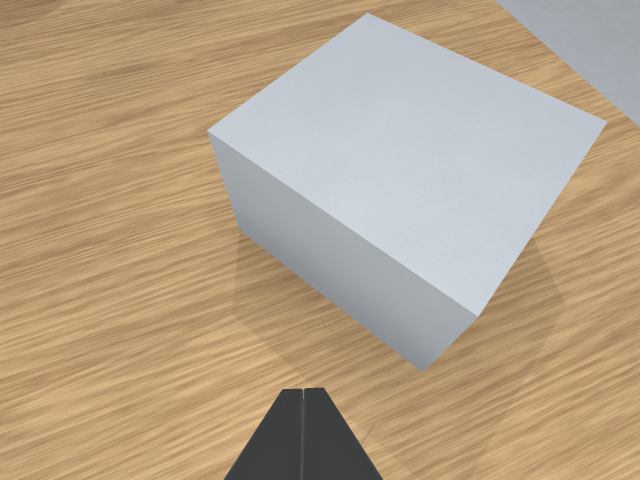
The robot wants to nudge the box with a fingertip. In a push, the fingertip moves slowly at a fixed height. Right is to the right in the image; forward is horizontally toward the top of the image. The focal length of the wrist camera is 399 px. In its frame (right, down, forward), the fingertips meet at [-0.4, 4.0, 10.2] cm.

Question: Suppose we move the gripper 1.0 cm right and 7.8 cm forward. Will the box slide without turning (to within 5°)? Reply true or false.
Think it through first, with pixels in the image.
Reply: The push goes from [303, 398] to [337, 165].
In the image, it goes mostly up.
The center of mass is at [393, 184]. Projected to the push's height, it's at [398, 167].
The push's line passes left of the center of mass.
Pushing up, left of the center of mass, turns it clockwise.
Answer: false

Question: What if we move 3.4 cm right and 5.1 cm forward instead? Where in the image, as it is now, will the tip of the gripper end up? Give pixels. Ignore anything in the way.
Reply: [412, 229]

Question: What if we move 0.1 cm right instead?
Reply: [308, 398]

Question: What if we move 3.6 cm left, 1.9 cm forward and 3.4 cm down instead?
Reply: [205, 356]

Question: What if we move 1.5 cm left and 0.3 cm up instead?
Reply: [240, 396]

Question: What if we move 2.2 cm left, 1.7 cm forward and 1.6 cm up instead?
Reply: [210, 312]

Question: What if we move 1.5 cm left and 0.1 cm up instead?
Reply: [242, 397]

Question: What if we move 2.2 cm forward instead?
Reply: [305, 316]
